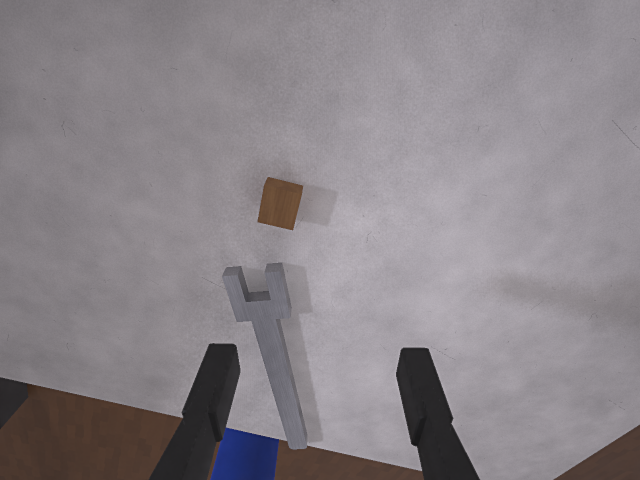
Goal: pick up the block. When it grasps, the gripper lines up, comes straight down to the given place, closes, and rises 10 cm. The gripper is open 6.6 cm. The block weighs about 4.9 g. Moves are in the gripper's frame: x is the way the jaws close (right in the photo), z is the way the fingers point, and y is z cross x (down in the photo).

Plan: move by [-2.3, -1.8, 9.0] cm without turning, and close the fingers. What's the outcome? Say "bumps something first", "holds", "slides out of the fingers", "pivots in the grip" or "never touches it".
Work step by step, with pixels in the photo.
Open fingertips: [233, 220] and [337, 223]
Their height above the table: 0.8 cm
Way in: clear.
The fingers overlap it by 0.6 cm from their tips.
Width at the pads: 2.2 cm
Once gripped, the pads press on it about 5° from head-on.
Weight: about 4.9 g
Center of mass: [280, 203], 1.0 cm horizontally from the middle of where it's gripped
The pads can hold that.
Answer: holds
